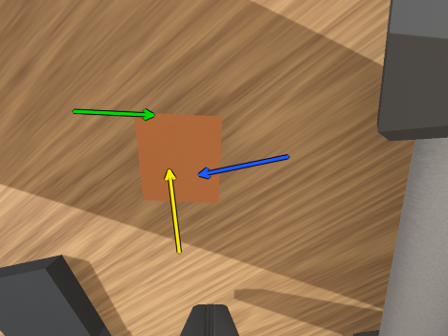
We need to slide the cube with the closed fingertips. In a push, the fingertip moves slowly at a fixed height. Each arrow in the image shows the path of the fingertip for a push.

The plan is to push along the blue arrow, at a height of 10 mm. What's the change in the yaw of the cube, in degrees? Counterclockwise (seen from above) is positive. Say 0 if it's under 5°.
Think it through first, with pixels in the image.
The push goes from (287, 156) to (200, 174).
In the image, it goes mostly left.
The center of mass is at (184, 157).
The push's line passes below the center of mass.
Pushing left, below the center of mass, turns it clockwise.
Answer: -23
